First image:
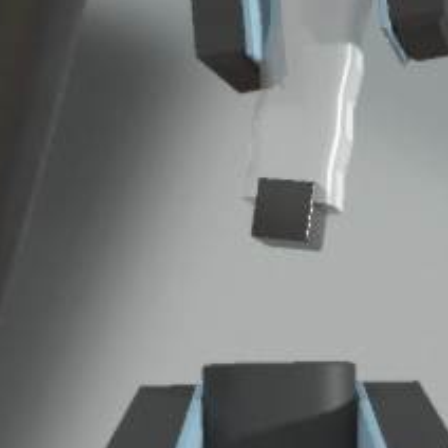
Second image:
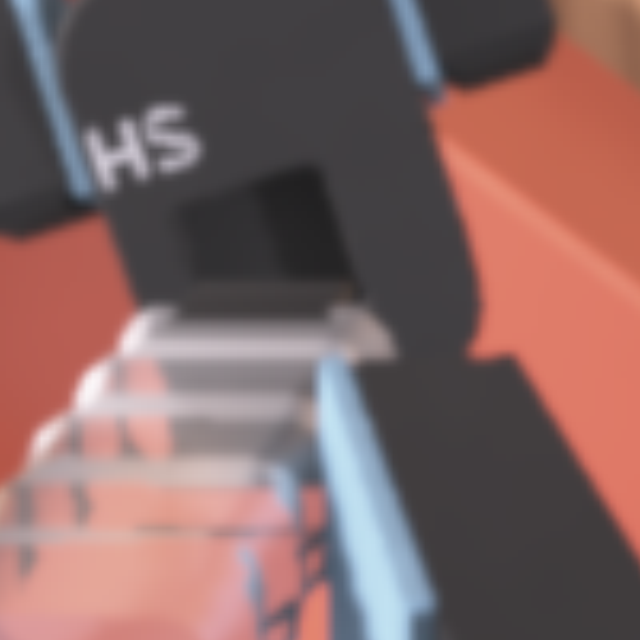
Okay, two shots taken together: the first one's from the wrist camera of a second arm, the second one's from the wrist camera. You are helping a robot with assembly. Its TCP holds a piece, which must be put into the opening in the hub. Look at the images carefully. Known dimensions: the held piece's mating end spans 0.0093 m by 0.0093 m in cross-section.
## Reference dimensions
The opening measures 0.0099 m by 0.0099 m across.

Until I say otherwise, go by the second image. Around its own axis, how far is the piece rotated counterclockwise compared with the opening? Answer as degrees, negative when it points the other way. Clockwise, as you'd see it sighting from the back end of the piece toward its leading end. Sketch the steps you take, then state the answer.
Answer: Across its leading end, its midline runs from [201, 357] to [353, 358]
Matched to the opening, that would run from [205, 378] to [349, 337]
So it's rolled about 17° clockwise
=> -17

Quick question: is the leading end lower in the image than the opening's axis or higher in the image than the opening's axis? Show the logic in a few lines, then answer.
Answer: Leading end at [276, 358], opening at [268, 259]
Gap along the axis ≈ 19.3 mm
Pushed straight in, it lands at [280, 287]
Its miss has a component of 27.3 px toward the bottom of the picture
Scale that way ≈ 15.39 px/mm
Offset = 27.3 / 15.39 = 1.8 mm
=> Lower

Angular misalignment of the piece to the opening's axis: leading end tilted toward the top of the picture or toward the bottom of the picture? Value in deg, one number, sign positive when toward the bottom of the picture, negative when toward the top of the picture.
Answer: -2

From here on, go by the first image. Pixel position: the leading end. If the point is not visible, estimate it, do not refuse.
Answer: [286, 244]

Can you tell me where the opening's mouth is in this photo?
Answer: [289, 367]

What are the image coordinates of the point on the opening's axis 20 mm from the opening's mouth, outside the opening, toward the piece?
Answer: [287, 237]

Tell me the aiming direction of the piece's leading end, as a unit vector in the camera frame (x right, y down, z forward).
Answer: [-0.14, 0.99, 0.00]

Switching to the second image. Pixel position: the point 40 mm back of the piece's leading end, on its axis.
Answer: [132, 587]

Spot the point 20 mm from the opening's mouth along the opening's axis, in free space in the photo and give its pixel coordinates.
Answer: [264, 330]

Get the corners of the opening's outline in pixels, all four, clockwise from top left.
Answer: [169, 211], [318, 161], [368, 307], [220, 356]

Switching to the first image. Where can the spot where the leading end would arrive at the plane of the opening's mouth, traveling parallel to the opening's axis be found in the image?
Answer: [288, 367]
